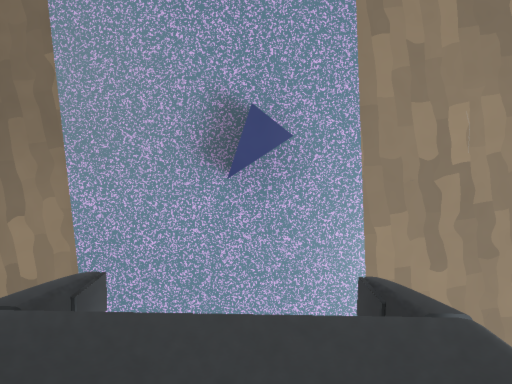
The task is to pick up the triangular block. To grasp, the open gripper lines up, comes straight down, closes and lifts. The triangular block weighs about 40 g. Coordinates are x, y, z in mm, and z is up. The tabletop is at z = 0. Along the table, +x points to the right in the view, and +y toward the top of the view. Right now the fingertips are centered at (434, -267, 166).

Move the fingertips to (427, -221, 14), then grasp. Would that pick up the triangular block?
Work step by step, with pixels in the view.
Open fingertips: (168, 170) and (297, 173)
Their height above the table: 14 mm
Way in: clear.
The fingers overlap it by 26 mm from their tips.
Width at the pads: 13 mm
Once gripped, the pads press on it about 20° from head-on.
Weight: about 40 g
Center of mass: (256, 140), 28 mm horizontally from the middle of where it's gripped
The pads can hold that.
Answer: Yes
